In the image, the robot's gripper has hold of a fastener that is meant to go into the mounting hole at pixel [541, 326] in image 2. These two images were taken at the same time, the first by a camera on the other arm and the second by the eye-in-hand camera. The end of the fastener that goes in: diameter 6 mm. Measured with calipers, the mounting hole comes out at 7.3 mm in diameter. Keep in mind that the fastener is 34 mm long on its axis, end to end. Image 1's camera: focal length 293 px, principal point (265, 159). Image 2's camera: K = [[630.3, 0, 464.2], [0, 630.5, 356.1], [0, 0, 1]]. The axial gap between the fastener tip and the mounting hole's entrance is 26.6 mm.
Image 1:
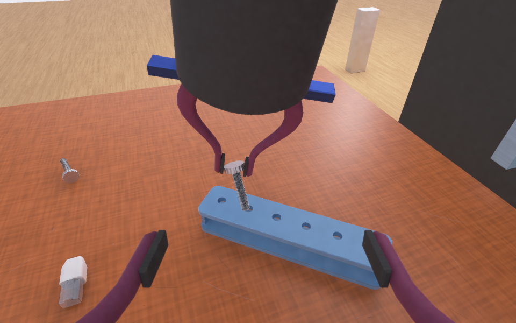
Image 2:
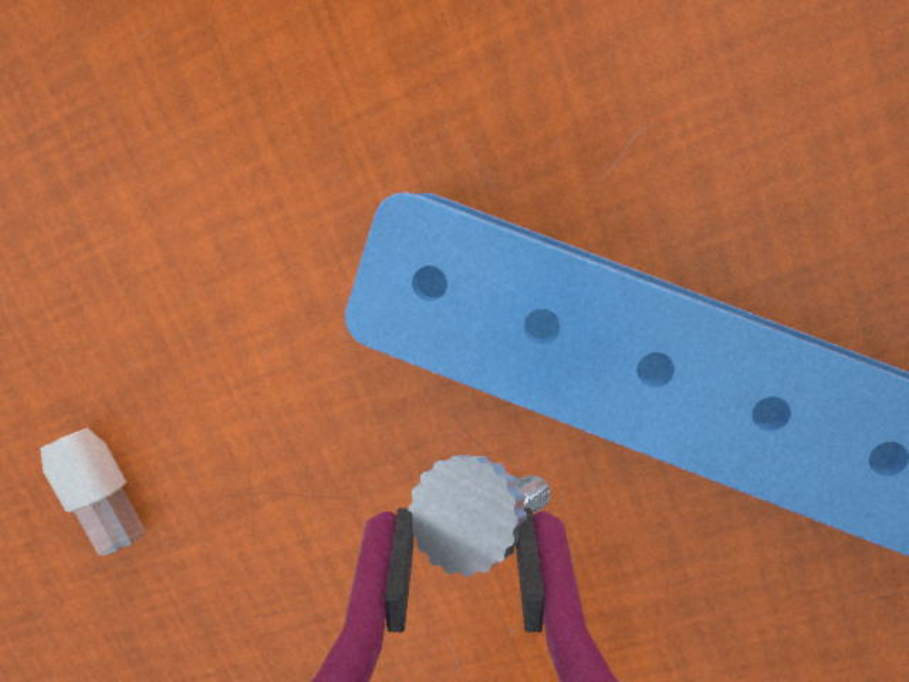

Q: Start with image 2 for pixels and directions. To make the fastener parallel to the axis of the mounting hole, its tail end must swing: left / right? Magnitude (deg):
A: right, 15°
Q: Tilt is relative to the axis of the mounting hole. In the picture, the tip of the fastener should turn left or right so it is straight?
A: left
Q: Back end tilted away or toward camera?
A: toward
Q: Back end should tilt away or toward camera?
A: away
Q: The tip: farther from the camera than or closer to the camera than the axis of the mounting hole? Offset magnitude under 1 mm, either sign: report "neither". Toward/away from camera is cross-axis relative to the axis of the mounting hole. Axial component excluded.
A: farther
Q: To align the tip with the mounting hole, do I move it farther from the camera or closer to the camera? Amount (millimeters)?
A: closer, 23.5 mm
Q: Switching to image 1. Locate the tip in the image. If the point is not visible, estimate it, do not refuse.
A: (245, 208)
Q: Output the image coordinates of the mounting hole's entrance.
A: (248, 208)
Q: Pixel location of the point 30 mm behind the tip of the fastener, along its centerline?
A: (235, 169)
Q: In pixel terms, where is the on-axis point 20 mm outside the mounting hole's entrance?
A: (248, 191)
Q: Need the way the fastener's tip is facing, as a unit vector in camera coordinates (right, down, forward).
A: [0.22, 0.93, 0.31]
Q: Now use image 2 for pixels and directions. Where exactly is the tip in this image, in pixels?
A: (534, 492)
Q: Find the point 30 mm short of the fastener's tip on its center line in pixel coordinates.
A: (471, 512)
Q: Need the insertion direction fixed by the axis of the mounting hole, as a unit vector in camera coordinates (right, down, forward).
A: [0.14, -0.25, 0.96]
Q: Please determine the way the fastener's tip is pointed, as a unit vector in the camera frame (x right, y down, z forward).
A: [0.37, 0.12, 0.92]
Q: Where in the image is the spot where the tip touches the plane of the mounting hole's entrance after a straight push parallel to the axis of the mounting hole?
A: (537, 435)
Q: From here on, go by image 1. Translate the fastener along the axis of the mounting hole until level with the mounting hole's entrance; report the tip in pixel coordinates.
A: (246, 232)
